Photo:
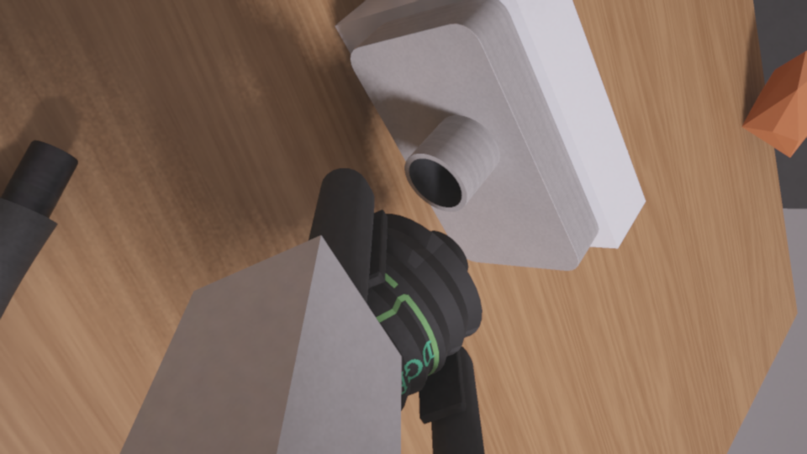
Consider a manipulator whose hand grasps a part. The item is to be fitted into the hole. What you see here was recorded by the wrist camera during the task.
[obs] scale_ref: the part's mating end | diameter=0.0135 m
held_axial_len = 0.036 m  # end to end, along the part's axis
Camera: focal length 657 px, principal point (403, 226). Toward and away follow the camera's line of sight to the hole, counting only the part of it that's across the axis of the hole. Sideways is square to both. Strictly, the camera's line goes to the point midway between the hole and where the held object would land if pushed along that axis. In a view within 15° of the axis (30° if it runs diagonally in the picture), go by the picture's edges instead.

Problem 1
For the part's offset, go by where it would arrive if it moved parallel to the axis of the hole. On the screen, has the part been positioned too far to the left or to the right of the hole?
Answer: It has been positioned too far to the right.
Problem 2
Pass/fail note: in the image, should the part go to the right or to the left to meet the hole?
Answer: To the left
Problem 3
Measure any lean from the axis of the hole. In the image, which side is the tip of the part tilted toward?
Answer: Right
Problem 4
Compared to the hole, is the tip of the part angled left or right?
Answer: Right.
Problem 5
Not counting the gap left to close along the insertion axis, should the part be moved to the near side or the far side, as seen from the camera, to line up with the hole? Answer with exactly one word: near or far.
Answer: near
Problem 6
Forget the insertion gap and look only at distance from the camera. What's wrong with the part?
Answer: Too far from the camera.
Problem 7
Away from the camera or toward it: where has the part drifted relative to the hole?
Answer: Away from it
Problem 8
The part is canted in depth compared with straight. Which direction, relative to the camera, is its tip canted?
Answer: Away from the camera
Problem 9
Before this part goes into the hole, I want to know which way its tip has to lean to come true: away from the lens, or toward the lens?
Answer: Toward the lens
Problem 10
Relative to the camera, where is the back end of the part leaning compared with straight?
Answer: Toward the camera
